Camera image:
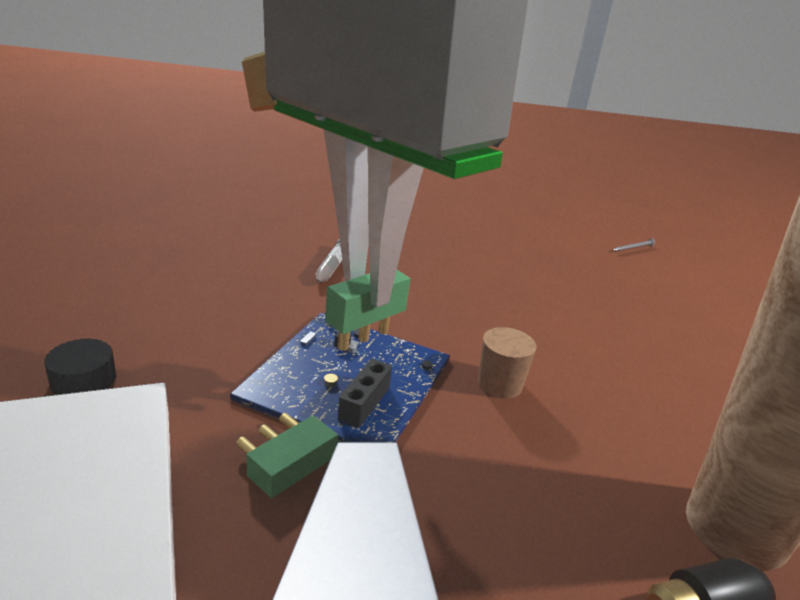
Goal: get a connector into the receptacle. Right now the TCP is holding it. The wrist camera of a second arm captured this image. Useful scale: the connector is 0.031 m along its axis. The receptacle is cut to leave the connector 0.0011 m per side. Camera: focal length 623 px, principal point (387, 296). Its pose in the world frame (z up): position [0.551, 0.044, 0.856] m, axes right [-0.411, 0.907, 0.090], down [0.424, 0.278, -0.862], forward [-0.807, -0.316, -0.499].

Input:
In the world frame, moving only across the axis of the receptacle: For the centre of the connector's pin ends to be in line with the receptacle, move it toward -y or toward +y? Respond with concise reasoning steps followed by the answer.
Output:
Move to the right ≈ 3.2 mm, along [-0.39, 0.92, 0.00]
Move away from the viewer ≈ 3.8 mm, along [-0.92, -0.39, 0.00]
y: 3.2 × 0.92 + 3.8 × -0.39 = 1.5 mm
So: +y
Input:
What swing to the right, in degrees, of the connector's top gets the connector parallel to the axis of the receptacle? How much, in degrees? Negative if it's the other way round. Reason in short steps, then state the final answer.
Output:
Bottom at (363, 339)
20 mm back along its center line: (367, 302)
If it were straight, that would be at (366, 302)
The difference has a component of 1.0 px to the right
At about 2.24 px/mm, that's 1.0 / 2.24 = 0.4 mm
Its top leans asin(0.4 / 20) = 1° that way, so its bottom points to the left
So: -1
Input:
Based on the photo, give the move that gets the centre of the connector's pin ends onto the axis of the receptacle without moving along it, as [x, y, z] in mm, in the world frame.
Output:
[-4.8, 1.4, 0.0]
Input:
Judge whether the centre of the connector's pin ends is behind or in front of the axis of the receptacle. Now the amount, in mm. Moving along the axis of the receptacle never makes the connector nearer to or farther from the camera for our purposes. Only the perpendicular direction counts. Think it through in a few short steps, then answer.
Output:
Bottom at (363, 339), receptacle at (366, 380)
Gap along the axis ≈ 26.6 mm
Pushed straight in, it lands at (359, 384)
Its miss has a component of 4.9 px toward the viewer
Scale that way ≈ 1.28 px/mm
Offset = 4.9 / 1.28 = 3.8 mm
So: in front, 3.8 mm
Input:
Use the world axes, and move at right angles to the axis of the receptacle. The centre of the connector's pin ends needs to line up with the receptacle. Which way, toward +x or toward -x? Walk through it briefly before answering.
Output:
Move to the right ≈ 3.2 mm, along [-0.39, 0.92, 0.00]
Move away from the viewer ≈ 3.8 mm, along [-0.92, -0.39, 0.00]
x: 3.2 × -0.39 + 3.8 × -0.92 = -4.7 mm
So: -x
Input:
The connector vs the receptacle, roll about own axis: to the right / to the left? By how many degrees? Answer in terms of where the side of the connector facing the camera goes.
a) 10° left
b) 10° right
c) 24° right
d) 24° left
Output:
d
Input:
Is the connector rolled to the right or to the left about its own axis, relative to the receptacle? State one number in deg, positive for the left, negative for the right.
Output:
24
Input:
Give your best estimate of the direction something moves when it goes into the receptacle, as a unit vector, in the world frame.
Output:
[0.00, 0.00, -1.00]
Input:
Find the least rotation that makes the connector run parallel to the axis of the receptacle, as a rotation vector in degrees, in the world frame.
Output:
[1, 0, 0]
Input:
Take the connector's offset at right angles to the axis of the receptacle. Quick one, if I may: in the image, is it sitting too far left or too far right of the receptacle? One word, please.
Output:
left
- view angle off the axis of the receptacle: 52°
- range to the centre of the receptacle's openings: 30.8 cm
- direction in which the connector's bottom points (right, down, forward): [-0.11, 0.85, 0.51]
